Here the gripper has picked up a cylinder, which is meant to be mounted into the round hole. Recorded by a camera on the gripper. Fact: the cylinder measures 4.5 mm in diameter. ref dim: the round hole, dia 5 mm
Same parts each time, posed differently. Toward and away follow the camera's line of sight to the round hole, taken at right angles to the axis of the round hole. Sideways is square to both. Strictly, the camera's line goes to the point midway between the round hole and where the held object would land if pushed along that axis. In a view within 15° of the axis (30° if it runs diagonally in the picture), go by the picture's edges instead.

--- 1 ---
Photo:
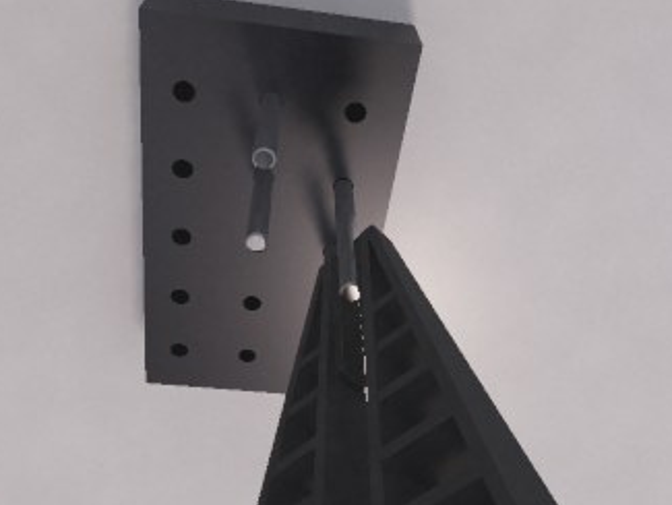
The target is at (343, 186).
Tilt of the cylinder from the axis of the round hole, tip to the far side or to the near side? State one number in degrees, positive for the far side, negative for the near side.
0
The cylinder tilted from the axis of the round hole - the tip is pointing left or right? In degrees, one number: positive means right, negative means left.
0
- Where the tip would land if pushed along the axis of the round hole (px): (343, 186)

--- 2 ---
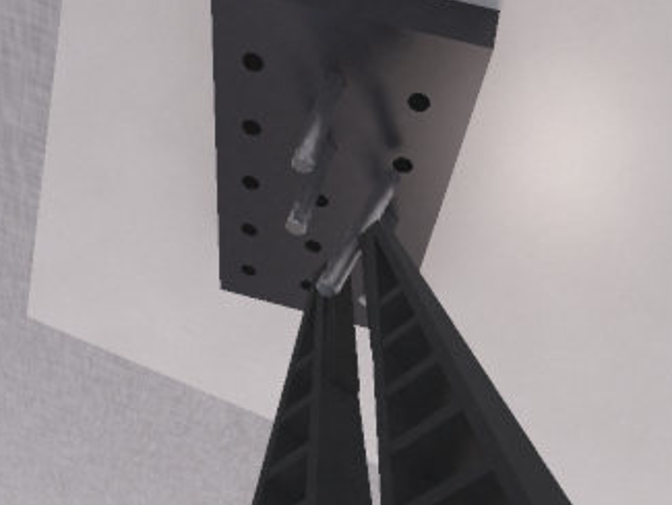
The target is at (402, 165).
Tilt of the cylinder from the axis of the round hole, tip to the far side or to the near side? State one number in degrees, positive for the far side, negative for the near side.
7
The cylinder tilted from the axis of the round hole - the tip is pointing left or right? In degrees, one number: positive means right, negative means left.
9
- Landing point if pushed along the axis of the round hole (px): (396, 160)

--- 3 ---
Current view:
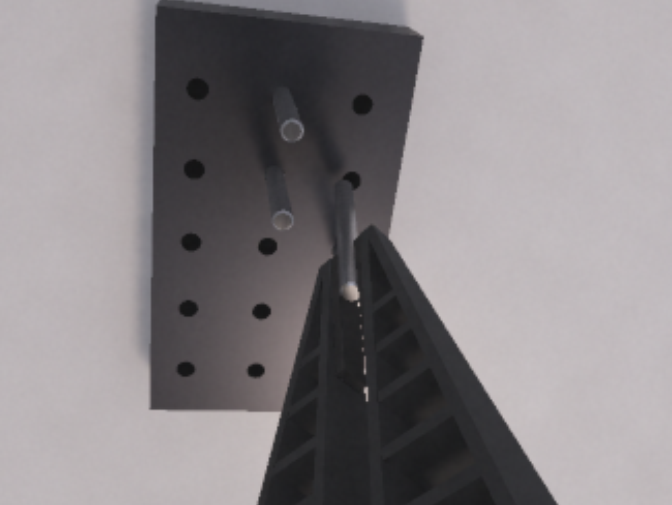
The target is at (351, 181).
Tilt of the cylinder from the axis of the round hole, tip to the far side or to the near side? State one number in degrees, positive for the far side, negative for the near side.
-5
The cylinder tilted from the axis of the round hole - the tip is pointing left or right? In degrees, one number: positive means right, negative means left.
9
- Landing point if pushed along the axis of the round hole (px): (340, 180)

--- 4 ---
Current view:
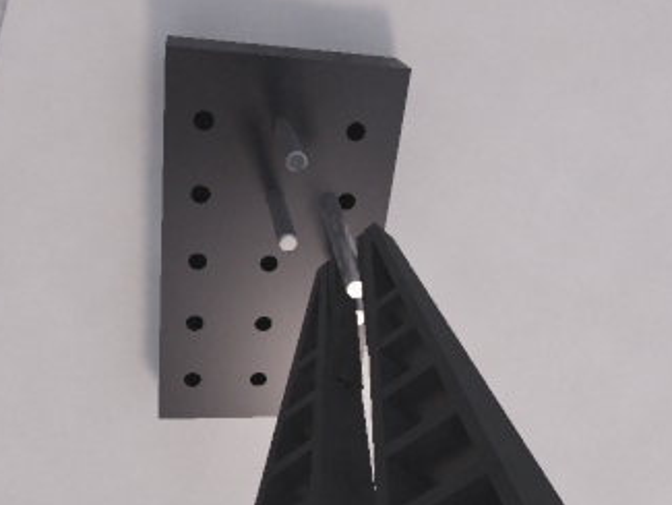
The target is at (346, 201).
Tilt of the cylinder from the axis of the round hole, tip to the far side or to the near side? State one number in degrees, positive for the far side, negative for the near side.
-1
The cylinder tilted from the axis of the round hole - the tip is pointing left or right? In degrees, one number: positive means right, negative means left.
3
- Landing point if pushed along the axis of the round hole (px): (318, 179)

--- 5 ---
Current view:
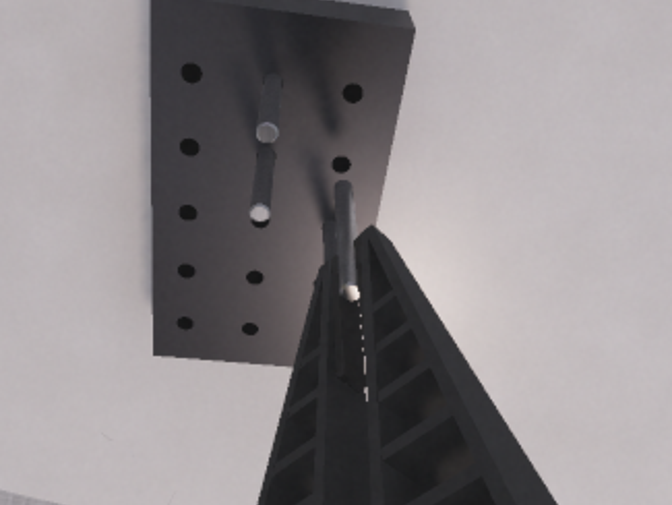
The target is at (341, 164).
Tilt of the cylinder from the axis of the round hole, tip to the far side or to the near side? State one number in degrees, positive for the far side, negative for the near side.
0
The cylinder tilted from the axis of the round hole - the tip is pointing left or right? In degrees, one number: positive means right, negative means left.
0
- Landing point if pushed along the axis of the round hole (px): (341, 164)

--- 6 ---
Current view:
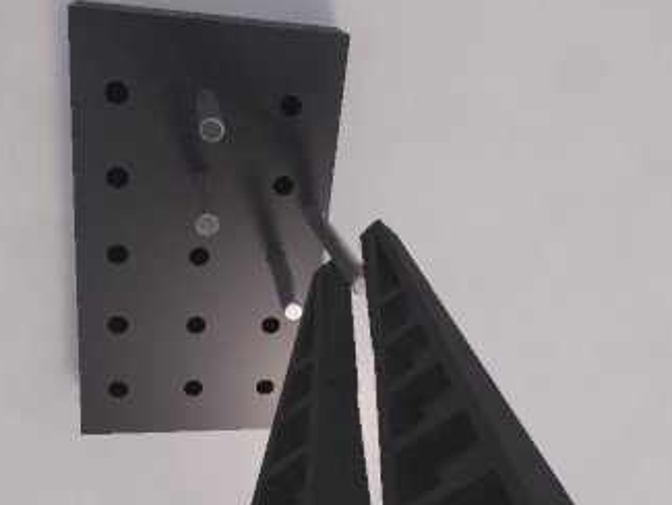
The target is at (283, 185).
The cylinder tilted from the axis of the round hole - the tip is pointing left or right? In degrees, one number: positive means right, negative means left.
-4
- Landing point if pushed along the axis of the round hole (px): (310, 209)
